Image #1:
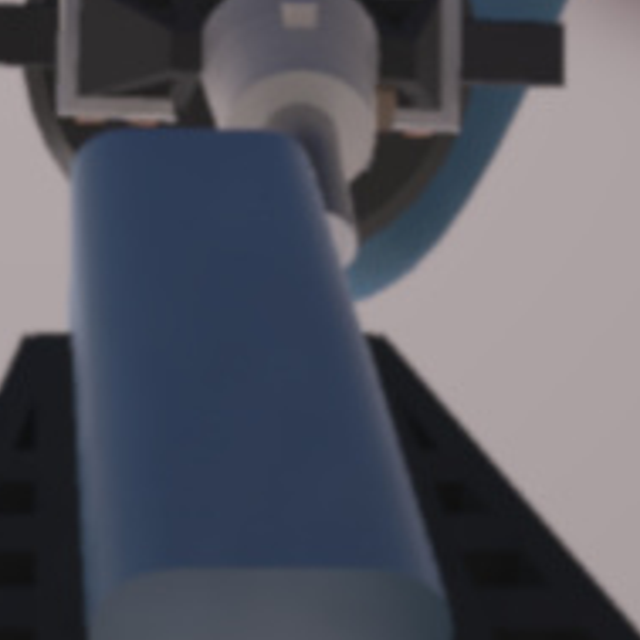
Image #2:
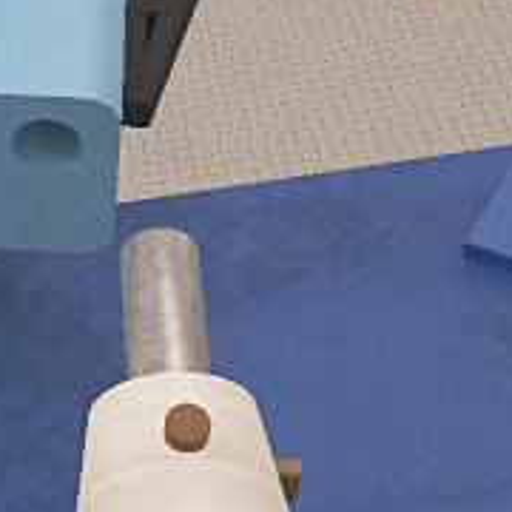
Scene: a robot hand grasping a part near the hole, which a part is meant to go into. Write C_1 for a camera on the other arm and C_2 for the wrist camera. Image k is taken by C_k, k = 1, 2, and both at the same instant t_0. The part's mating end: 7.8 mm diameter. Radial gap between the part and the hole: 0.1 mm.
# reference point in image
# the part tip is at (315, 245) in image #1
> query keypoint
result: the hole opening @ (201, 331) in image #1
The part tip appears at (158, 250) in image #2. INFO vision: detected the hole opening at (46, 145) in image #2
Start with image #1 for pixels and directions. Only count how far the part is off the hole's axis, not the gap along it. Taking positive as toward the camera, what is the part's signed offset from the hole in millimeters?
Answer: -5.7 mm
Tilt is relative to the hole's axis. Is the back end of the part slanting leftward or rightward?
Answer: It slants rightward.
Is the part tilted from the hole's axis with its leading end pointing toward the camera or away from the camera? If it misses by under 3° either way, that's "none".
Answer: none
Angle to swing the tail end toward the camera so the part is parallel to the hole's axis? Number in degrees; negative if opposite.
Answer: -1
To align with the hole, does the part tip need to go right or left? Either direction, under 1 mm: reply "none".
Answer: Left
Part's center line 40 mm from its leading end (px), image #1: (285, 36)
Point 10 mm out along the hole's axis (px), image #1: (189, 259)
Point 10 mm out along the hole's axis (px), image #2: (40, 214)
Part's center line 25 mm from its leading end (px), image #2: (178, 478)
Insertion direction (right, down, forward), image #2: [0.07, -0.73, 0.68]
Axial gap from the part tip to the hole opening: 16.4 mm
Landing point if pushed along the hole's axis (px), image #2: (159, 132)
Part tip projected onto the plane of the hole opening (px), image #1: (348, 360)
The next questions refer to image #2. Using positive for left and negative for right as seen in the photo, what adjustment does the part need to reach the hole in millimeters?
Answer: +12.3 mm
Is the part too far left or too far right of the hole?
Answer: right
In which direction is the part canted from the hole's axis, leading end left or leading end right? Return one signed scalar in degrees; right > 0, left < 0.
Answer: -5
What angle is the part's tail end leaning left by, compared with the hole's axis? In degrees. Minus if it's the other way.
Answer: -5
